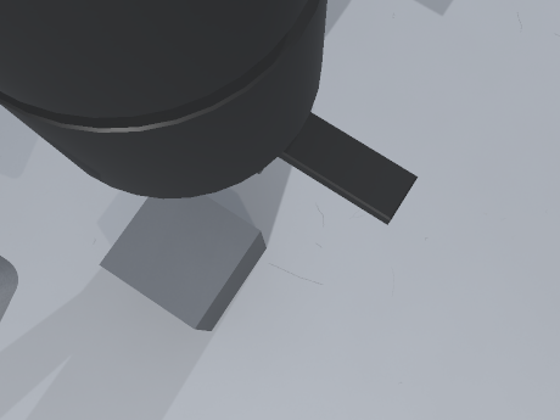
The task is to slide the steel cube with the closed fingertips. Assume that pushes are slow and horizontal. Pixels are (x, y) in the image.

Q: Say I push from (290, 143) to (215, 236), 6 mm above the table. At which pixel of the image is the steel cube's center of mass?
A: (190, 255)

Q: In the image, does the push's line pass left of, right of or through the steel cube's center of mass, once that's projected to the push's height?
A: Through it

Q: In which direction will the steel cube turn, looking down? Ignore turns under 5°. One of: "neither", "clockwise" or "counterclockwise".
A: neither
